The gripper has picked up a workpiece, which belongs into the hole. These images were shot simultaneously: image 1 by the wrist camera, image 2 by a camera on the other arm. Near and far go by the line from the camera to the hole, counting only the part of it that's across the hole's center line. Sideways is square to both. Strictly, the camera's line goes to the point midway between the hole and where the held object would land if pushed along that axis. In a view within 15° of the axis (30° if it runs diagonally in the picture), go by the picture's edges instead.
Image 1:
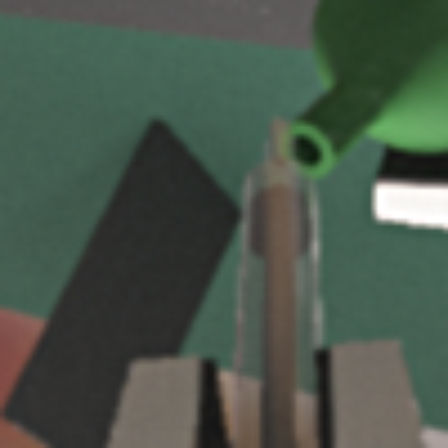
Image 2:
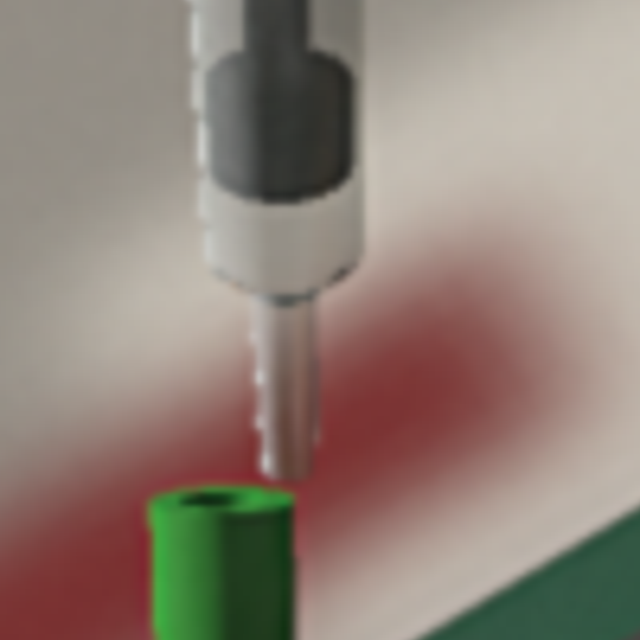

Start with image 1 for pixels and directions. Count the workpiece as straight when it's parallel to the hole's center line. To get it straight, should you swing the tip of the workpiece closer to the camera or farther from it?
closer
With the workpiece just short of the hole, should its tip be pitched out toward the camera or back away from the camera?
Out toward the camera
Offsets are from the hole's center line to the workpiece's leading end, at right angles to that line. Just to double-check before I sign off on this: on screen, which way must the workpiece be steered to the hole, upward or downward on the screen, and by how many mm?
Downward, 5.5 mm
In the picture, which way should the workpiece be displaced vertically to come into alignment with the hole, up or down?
Down
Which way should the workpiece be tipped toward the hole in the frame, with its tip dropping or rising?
dropping
